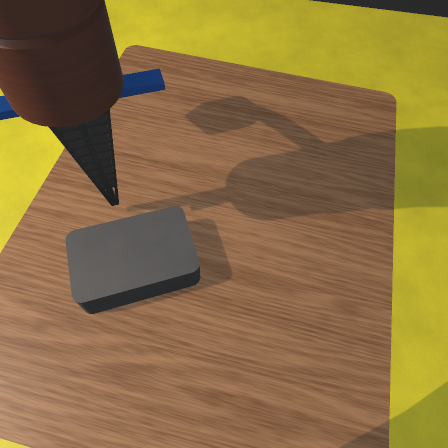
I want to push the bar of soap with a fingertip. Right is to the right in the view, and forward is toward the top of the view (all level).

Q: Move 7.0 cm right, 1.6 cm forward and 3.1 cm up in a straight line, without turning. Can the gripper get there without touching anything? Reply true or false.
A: true
